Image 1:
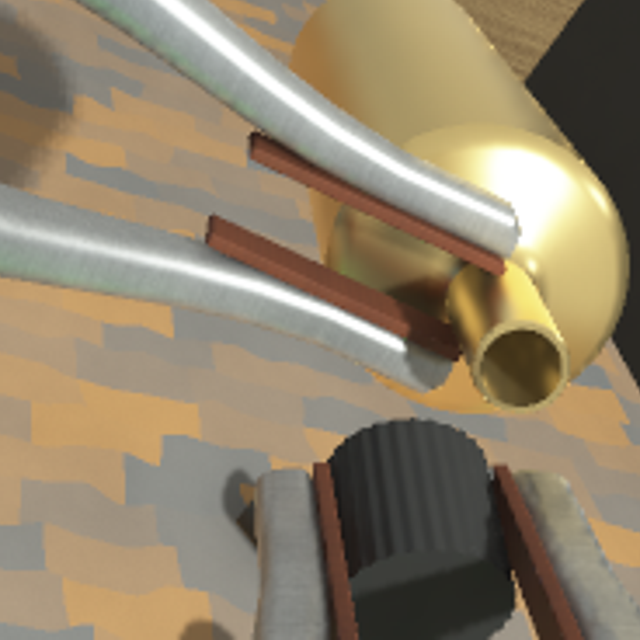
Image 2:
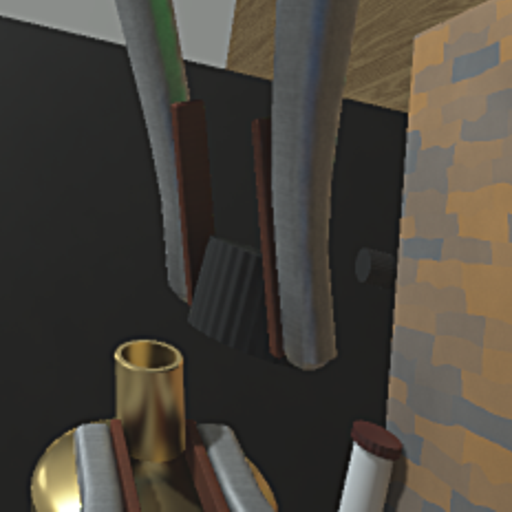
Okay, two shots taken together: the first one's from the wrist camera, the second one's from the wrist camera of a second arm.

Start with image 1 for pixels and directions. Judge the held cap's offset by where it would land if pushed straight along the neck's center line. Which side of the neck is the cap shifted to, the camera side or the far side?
The far side, 3.3 mm.
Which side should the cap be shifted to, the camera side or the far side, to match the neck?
The camera side, 3.3 mm.
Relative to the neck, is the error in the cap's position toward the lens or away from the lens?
Away from the lens
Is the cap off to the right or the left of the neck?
It's off to the left.
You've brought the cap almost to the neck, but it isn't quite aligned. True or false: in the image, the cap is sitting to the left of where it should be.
True
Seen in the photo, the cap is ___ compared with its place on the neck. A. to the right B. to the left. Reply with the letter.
B
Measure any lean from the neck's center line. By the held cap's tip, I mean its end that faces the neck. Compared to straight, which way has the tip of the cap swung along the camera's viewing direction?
Toward the camera
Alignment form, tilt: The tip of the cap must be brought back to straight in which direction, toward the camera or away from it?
The tip must be brought back 19.4° away from the camera.
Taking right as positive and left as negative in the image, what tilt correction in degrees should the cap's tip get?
-6.5°
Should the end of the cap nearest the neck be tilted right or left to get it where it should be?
left
